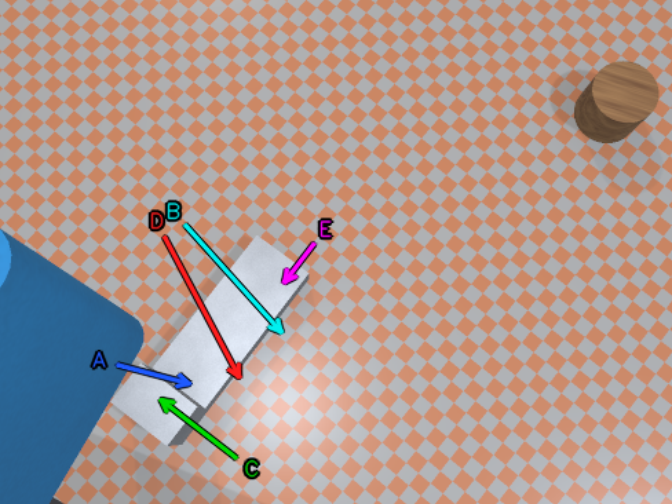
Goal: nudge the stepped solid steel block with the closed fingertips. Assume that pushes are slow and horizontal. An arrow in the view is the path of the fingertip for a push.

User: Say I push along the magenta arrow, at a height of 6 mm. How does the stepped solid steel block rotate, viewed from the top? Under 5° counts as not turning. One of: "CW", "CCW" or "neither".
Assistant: neither
